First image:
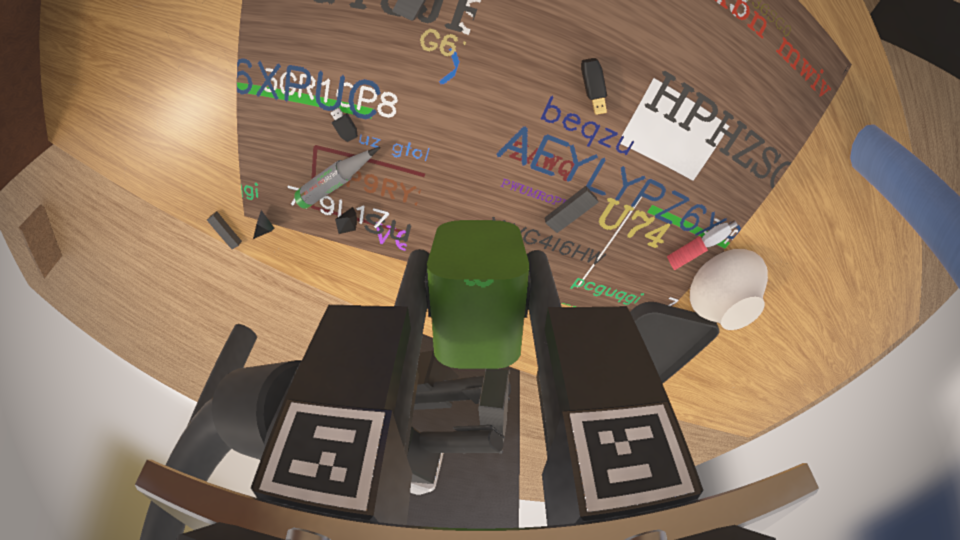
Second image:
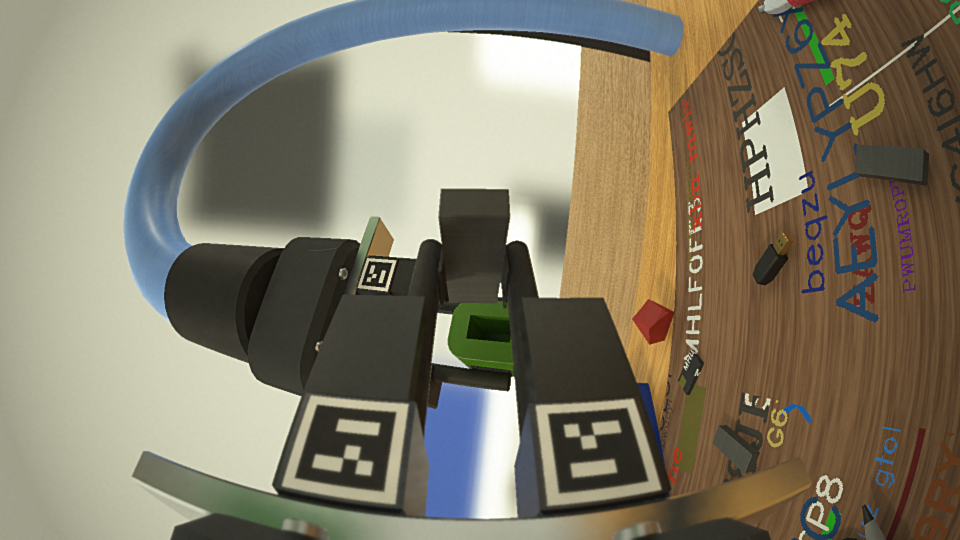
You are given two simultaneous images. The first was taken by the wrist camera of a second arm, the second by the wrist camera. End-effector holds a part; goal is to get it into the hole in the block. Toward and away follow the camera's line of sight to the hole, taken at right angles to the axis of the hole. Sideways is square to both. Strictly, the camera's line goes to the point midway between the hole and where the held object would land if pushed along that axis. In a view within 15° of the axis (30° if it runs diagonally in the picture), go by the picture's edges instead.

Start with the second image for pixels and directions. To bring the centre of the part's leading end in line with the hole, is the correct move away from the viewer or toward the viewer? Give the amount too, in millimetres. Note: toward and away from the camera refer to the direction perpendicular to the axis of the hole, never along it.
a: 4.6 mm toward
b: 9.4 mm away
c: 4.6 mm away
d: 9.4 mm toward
a

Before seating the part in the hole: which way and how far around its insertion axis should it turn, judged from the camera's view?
clockwise 10°

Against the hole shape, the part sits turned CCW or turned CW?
CCW

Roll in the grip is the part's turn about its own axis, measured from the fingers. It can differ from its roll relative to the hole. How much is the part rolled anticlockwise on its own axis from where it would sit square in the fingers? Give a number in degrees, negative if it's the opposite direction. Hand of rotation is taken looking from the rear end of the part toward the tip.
0
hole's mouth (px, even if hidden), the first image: (480, 331)
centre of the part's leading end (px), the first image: (494, 387)
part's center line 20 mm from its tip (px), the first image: (494, 413)
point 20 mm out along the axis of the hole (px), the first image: (479, 380)
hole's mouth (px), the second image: (489, 328)
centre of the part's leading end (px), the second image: (473, 292)
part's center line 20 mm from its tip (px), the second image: (473, 260)
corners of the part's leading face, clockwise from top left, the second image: (450, 280), (496, 281), (497, 303), (449, 303)
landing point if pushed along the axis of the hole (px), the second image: (487, 316)
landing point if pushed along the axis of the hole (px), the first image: (496, 335)
